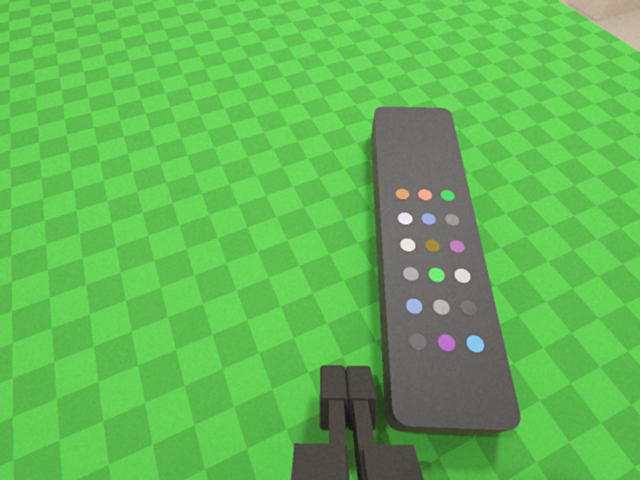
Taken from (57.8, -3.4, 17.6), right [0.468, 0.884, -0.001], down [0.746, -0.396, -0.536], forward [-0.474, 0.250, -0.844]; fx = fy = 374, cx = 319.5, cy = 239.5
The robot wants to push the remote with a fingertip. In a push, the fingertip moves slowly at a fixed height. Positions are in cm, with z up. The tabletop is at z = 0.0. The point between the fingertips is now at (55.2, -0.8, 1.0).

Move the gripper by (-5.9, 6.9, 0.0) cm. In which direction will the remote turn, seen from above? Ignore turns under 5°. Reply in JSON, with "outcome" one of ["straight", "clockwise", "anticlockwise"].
{"outcome": "straight"}
